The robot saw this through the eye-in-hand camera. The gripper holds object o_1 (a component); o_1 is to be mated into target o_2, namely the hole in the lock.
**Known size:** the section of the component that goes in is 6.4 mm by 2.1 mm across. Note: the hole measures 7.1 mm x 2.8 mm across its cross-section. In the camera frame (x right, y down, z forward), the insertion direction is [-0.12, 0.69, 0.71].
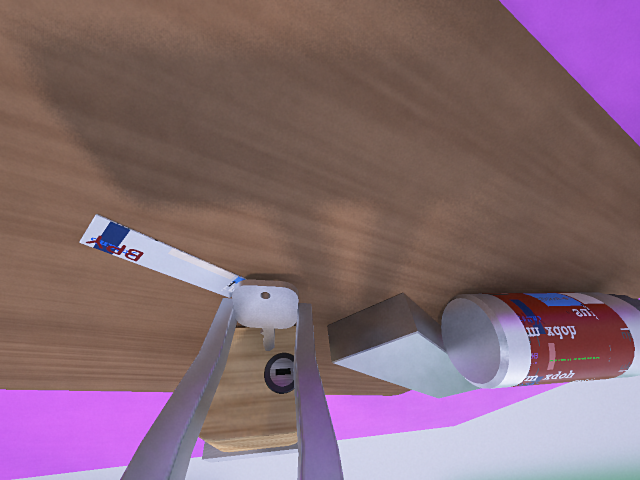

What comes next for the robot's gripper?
Swing the component's rear end 11 degrees closer to the camera, pivoting on its tip. Turn it 6 degrees counterclockwise, as seen from its rear end. Move the component 7.2 mm right and 9.2 mm closer to the camera. Then push it straight in.

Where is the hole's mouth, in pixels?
(283, 371)

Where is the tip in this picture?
(267, 349)

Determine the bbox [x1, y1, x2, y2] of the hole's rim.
[275, 368, 290, 375]

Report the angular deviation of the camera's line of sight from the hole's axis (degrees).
16

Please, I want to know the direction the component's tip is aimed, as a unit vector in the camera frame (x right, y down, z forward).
[-0.10, 0.82, 0.57]

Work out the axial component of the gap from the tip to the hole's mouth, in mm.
4.8

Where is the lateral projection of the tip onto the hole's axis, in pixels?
(283, 368)

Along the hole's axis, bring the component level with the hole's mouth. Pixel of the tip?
(268, 352)

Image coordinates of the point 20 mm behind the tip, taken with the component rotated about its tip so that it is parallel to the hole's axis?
(266, 331)
